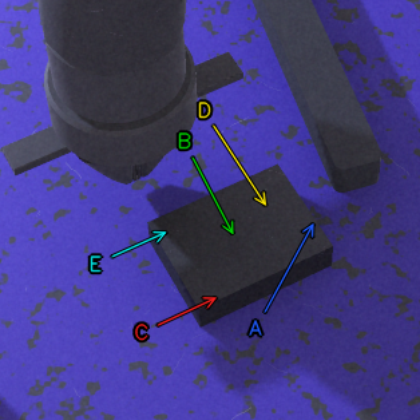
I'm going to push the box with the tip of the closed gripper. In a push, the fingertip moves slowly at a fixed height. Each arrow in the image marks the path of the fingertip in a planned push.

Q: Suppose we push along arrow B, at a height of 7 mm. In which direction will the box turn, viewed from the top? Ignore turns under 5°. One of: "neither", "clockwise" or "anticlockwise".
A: neither

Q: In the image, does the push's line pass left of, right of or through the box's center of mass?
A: Through it

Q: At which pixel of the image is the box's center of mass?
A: (239, 243)

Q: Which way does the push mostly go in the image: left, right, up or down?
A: down

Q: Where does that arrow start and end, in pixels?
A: From (192, 157) to (232, 232)
